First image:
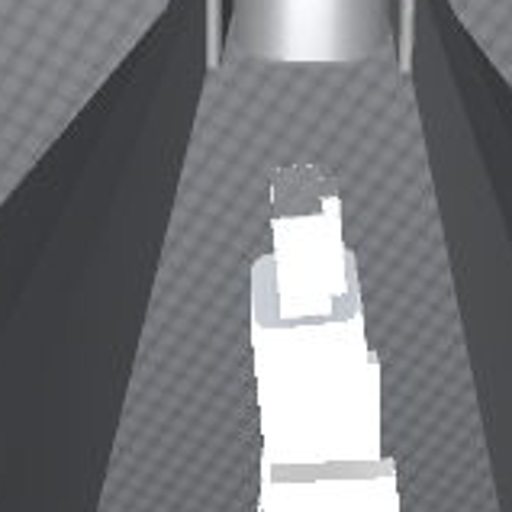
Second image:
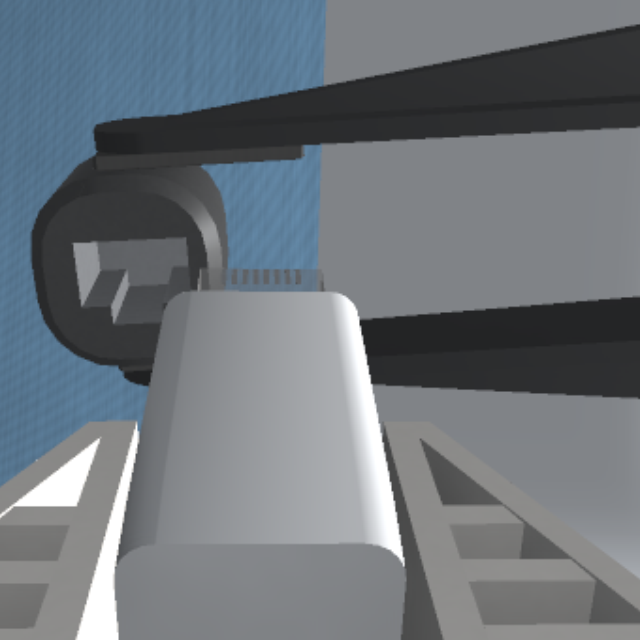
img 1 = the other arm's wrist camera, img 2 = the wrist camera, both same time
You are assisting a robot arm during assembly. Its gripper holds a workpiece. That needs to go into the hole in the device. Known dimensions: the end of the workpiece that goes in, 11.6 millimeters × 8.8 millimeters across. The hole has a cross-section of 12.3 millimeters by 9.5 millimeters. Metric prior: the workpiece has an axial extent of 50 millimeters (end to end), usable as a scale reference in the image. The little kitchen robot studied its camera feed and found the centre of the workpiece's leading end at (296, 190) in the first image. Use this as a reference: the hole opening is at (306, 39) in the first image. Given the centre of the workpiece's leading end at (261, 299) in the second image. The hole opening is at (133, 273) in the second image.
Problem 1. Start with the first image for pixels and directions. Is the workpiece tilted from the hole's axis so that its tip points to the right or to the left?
left
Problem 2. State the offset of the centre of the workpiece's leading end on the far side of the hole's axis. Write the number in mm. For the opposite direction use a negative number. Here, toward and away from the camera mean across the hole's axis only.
-14.2
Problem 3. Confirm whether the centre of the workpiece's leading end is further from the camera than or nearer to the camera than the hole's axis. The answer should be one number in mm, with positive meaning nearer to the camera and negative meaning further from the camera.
14.2
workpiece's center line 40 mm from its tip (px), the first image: (318, 434)
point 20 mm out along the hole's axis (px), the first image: (303, 162)
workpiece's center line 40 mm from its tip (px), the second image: (260, 544)
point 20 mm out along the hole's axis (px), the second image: (109, 332)
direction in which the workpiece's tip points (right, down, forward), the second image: [-0.04, -0.50, 0.86]
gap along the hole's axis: 15.0 mm
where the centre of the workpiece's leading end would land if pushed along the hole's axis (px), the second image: (261, 258)
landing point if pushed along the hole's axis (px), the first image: (298, 87)
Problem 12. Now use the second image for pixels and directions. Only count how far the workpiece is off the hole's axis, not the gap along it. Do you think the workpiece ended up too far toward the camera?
Yes
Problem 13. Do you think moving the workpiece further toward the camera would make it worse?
Yes
